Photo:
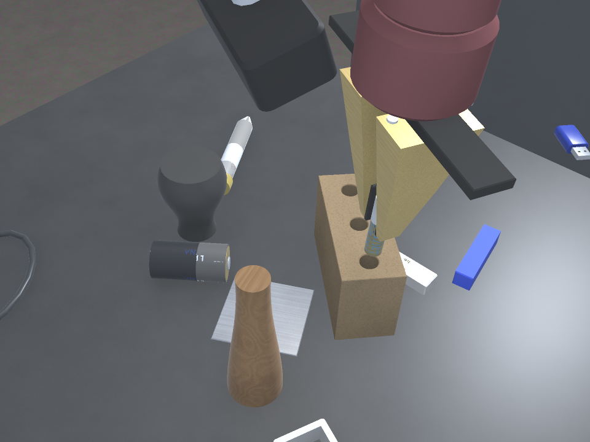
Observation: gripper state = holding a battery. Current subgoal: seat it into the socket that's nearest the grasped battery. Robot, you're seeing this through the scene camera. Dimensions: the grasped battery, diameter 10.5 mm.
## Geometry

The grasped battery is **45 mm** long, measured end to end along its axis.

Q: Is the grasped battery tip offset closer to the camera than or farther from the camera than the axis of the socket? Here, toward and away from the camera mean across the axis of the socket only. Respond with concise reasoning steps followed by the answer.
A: Tip at (372, 250), socket at (368, 261)
Gap along the axis ≈ 7.8 mm
Pushed straight in, it lands at (371, 259)
Its miss has a component of 2.6 px farther from the camera
Scale that way ≈ 1.23 px/mm
Offset = 2.6 / 1.23 = 2.1 mm
So: Farther
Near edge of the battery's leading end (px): (371, 256)
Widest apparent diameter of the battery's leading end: 17 px
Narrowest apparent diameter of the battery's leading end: 13 px
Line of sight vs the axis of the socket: 43°
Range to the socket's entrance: 40.1 cm
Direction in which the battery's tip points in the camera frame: [-0.07, 0.67, 0.74]
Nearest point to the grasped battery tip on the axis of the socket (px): (370, 252)
